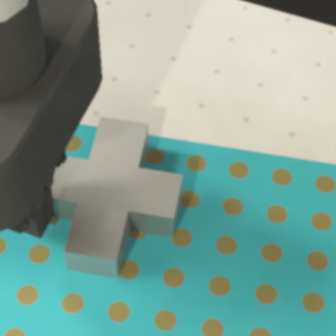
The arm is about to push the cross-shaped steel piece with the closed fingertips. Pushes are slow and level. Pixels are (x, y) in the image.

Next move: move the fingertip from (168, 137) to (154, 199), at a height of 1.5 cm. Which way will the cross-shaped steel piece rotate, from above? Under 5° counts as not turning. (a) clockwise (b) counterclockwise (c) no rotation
a
